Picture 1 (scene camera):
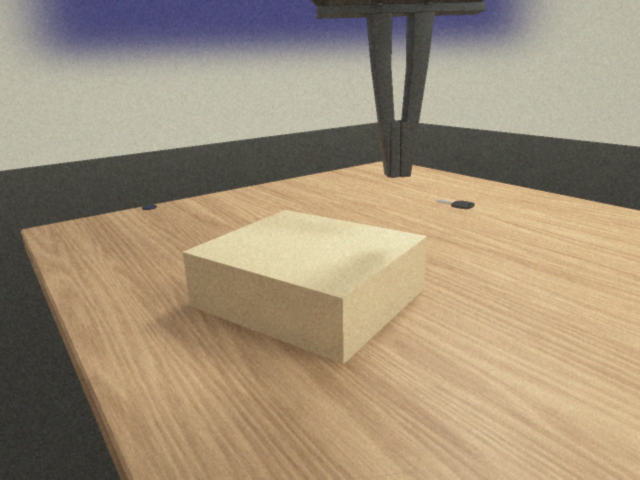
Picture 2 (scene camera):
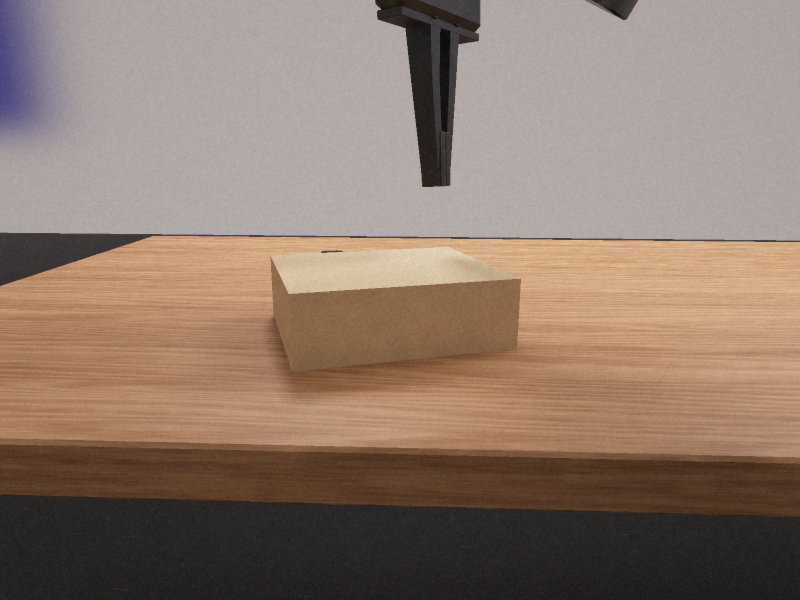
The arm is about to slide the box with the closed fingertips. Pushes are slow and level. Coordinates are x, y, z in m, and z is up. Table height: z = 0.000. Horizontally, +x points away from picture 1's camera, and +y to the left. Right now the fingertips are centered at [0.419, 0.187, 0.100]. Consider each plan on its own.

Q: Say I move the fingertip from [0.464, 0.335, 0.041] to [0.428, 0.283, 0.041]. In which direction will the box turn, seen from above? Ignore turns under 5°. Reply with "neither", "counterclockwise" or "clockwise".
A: neither

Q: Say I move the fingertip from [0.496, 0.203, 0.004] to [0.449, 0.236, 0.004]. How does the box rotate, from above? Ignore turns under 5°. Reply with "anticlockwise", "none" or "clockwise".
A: none

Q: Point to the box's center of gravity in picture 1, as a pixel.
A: [308, 271]

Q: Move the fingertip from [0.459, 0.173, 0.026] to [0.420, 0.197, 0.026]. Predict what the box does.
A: It slides, and turns clockwise by about 15° (seen from above).

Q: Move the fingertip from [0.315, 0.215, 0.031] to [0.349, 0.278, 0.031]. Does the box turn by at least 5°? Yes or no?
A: Yes

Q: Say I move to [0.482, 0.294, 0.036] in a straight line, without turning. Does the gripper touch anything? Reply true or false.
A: true

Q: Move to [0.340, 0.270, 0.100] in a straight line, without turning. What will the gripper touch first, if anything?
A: Nothing

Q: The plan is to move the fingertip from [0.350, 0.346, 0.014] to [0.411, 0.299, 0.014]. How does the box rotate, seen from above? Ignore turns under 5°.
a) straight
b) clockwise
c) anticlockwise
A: b

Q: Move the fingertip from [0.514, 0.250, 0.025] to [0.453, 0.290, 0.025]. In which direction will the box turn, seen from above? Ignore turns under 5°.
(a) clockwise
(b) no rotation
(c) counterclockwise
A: c

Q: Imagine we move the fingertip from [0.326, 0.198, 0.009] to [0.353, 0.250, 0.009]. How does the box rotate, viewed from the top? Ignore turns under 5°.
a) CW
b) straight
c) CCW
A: a

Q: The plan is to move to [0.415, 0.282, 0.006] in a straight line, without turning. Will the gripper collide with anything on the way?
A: Yes

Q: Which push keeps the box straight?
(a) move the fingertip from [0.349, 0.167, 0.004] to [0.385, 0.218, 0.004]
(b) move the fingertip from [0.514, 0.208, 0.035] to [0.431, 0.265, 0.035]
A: (a)
